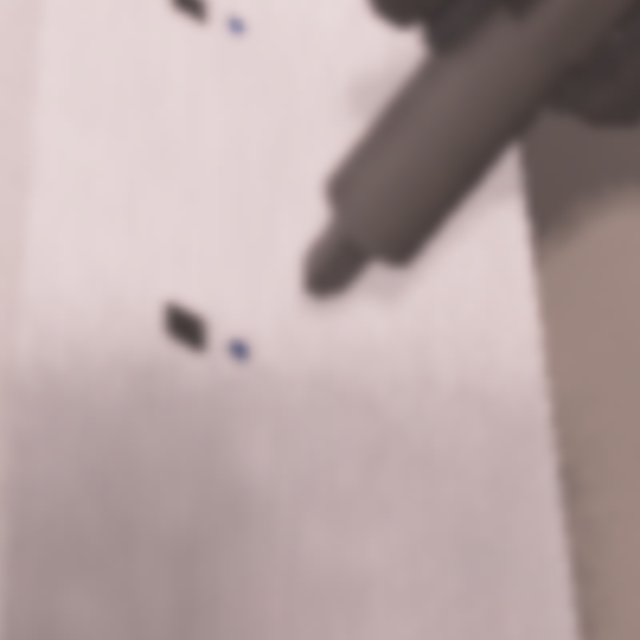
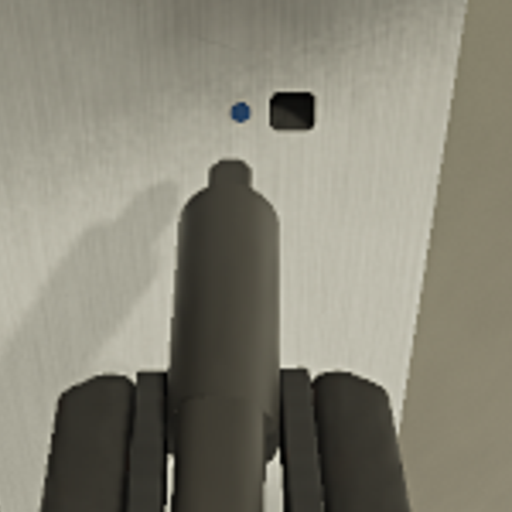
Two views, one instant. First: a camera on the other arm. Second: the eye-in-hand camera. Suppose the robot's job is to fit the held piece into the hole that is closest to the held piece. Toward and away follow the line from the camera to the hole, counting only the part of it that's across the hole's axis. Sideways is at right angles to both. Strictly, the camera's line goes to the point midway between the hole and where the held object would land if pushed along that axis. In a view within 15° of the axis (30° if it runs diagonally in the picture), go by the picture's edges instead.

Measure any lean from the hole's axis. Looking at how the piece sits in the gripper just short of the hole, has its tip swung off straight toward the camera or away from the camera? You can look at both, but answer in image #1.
Its tip has swung 8° toward the camera.
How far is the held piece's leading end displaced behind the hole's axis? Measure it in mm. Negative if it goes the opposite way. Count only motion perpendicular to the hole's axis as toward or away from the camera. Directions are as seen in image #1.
2.9
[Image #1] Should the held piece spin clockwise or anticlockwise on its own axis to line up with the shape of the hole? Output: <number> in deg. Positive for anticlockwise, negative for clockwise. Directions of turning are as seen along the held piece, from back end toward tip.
0
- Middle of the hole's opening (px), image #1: [186, 326]
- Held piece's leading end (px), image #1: [310, 289]
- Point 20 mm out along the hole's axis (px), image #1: [336, 175]
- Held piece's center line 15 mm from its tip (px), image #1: [425, 151]
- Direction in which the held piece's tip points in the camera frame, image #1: [-0.53, 0.67, 0.52]
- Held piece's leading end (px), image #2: [231, 165]
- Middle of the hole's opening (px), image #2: [292, 111]
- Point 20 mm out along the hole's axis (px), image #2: [295, 242]
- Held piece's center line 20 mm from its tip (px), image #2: [225, 344]
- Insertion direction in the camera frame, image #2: [0.03, -0.71, 0.71]
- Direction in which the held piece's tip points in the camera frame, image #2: [0.03, -0.82, 0.57]
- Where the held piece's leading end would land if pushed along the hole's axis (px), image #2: [233, 111]
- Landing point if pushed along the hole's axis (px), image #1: [244, 354]
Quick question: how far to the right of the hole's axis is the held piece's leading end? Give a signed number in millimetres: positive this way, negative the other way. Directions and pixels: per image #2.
-5.7
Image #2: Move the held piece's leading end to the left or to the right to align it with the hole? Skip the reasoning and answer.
Right
